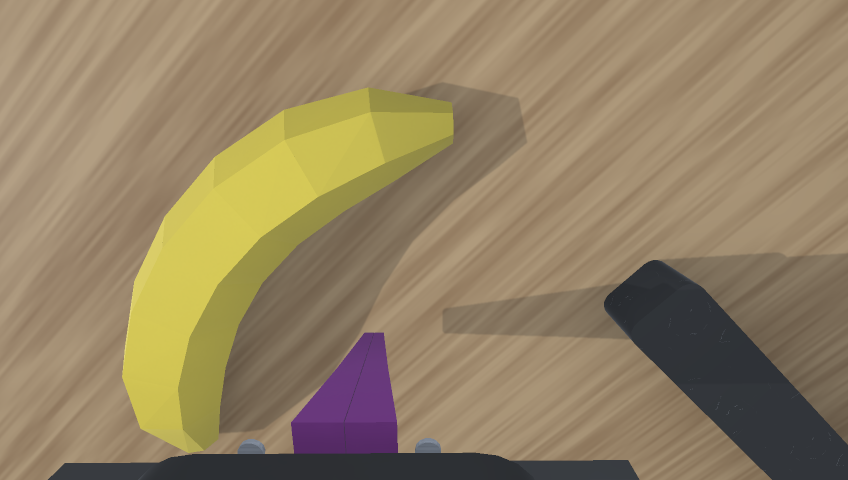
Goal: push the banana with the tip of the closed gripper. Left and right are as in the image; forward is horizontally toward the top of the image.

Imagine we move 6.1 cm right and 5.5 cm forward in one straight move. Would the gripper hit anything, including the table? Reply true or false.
false
